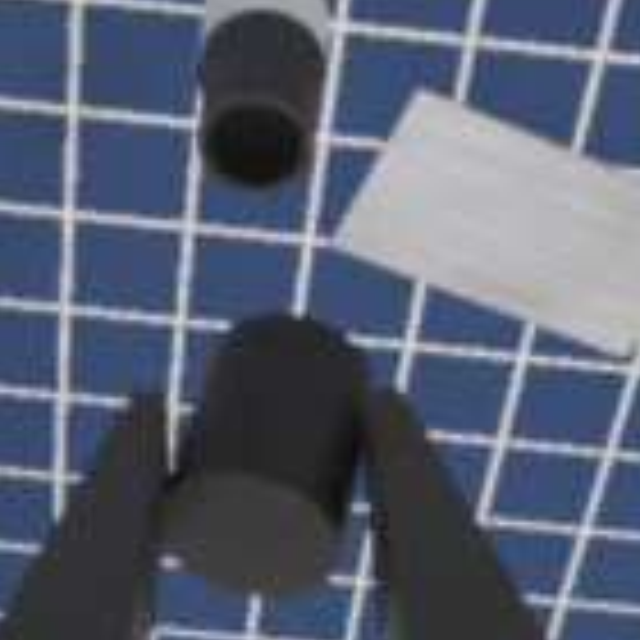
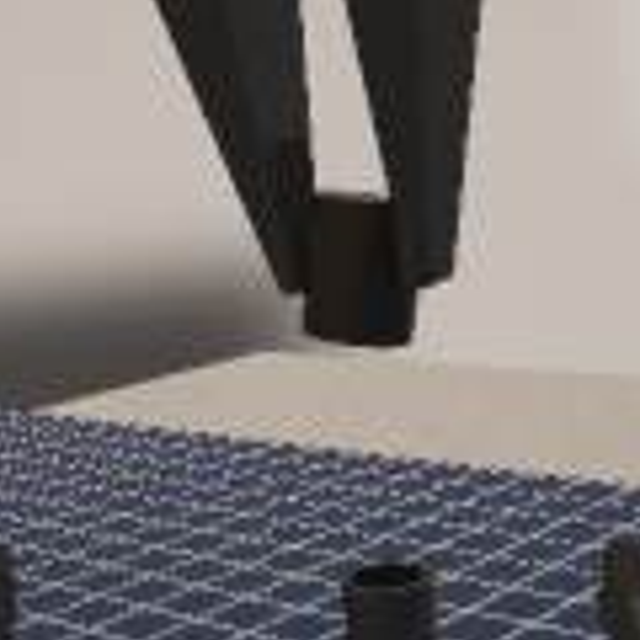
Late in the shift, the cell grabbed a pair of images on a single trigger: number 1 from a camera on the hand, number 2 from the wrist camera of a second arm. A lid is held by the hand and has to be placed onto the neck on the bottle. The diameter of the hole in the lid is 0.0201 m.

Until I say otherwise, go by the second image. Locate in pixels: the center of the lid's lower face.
(356, 336)
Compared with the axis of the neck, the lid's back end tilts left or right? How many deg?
Right, 11 degrees
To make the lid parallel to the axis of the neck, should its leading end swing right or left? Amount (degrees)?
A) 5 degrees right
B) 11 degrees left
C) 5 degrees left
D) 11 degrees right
D
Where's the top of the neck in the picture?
(386, 575)
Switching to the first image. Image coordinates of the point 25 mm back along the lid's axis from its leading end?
(253, 517)
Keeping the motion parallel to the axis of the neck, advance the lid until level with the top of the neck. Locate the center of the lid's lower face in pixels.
(300, 183)
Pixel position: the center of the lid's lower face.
(292, 374)
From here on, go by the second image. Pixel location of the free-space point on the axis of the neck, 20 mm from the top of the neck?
(378, 479)
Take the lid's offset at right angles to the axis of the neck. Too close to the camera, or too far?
Too far.
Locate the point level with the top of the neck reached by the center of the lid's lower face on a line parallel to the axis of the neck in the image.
(375, 561)
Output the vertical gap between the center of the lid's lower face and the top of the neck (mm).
48 mm
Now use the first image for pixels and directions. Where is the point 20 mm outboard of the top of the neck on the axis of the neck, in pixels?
(248, 217)
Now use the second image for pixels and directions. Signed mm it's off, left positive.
2 mm
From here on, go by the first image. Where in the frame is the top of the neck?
(255, 146)
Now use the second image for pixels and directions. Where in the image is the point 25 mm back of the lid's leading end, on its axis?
(369, 213)
